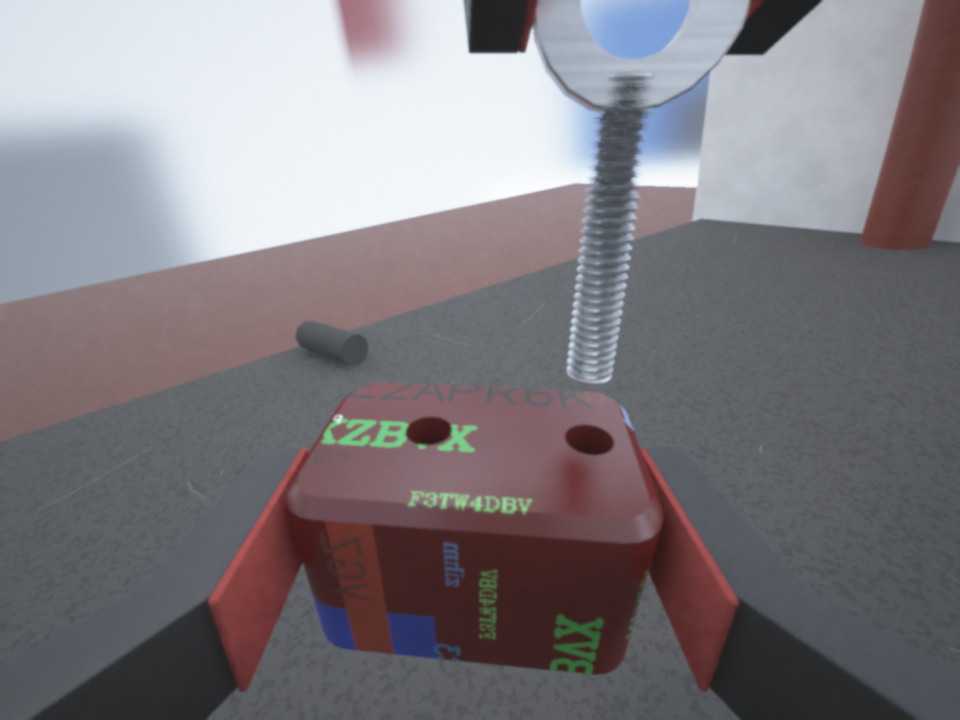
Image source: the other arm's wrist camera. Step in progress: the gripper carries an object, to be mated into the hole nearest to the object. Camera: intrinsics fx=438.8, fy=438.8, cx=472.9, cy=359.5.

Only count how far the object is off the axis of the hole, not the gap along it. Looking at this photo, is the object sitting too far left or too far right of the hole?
It's sitting too far left.
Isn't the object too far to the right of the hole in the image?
No
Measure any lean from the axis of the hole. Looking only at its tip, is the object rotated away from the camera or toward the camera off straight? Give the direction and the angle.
Toward the camera, 3°
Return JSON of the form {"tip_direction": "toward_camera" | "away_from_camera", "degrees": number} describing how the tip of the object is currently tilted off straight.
{"tip_direction": "toward_camera", "degrees": 3}
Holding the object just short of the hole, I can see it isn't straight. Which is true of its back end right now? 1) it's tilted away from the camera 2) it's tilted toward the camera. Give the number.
1
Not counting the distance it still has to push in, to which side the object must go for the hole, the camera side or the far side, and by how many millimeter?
To the camera side, 3 mm.
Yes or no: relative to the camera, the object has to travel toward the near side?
Yes
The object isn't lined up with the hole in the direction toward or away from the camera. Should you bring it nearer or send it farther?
Nearer
